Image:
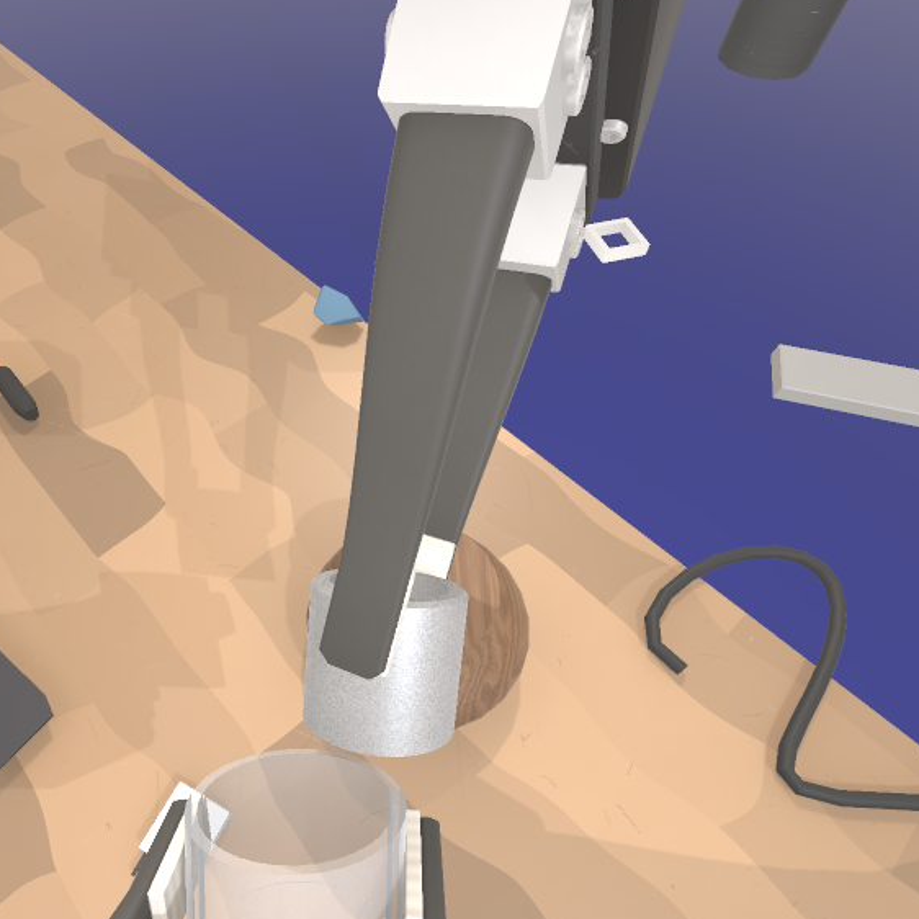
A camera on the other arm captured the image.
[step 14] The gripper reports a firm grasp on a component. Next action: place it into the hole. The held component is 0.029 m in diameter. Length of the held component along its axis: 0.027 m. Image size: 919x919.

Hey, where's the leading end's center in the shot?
[377, 717]

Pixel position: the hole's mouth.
[296, 800]

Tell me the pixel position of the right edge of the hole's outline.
[394, 801]

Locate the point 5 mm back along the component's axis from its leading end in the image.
[379, 693]

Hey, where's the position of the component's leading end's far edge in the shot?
[374, 688]

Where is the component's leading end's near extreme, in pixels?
[382, 756]

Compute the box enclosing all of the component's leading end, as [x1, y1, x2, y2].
[302, 687, 453, 756]

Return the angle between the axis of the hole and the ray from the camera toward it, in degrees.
59

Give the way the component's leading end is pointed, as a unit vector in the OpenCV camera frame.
[-0.07, 0.98, 0.16]

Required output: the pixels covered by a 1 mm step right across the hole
6.6

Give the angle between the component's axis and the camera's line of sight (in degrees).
65

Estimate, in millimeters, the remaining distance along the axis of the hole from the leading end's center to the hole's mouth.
2 mm

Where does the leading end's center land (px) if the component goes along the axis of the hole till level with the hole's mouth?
[377, 728]

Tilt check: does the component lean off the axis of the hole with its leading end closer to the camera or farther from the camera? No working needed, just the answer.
Farther

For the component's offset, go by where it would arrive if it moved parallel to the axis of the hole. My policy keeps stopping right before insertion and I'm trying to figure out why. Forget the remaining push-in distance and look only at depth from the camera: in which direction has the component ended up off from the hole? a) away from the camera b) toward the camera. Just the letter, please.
a
